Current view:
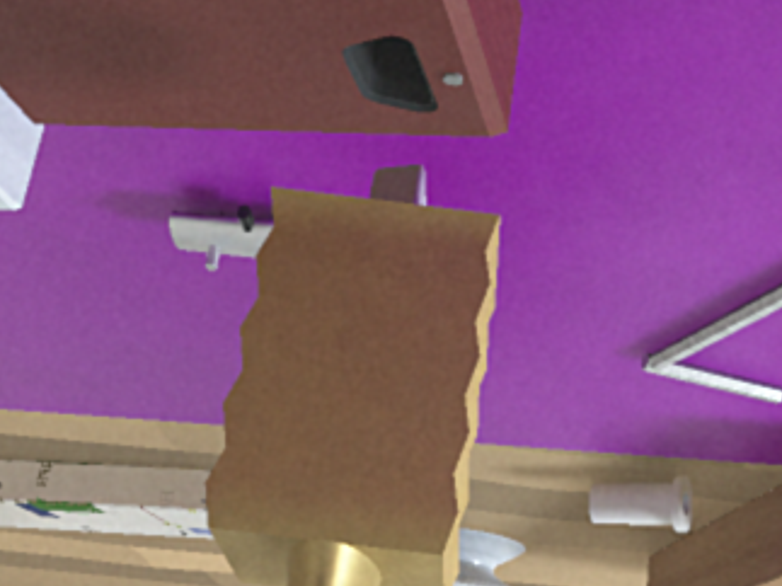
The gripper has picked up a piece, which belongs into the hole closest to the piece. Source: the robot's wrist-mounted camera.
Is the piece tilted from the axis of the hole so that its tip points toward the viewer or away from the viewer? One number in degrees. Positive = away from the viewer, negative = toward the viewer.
3
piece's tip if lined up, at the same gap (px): [372, 175]
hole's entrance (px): [389, 75]
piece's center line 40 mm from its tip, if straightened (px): [340, 583]
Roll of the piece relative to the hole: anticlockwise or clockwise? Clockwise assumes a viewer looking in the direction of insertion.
clockwise
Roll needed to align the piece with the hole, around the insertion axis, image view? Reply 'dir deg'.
ccw 10
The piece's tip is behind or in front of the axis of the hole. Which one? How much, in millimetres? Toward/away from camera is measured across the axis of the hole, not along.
behind, 2.6 mm
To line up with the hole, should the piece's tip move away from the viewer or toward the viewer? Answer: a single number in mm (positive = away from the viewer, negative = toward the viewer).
-2.6
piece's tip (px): [401, 190]
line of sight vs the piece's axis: 63 degrees
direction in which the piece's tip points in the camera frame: [0.10, -0.88, 0.46]
